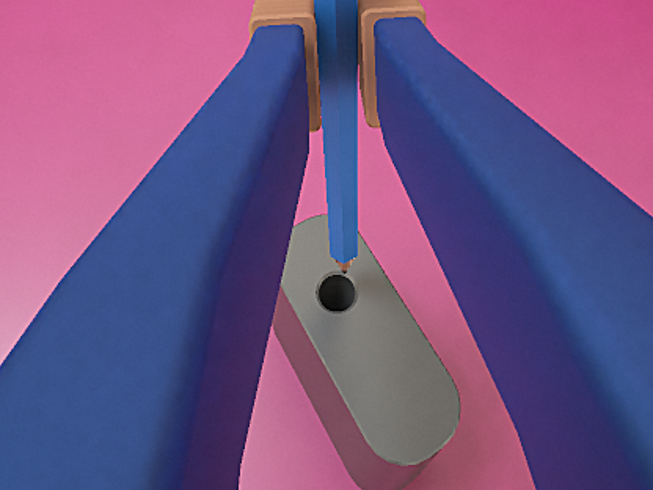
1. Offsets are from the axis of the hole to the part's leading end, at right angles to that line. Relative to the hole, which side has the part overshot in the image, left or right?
Right
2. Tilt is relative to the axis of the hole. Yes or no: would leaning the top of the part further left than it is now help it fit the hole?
no
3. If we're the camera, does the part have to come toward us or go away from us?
toward us
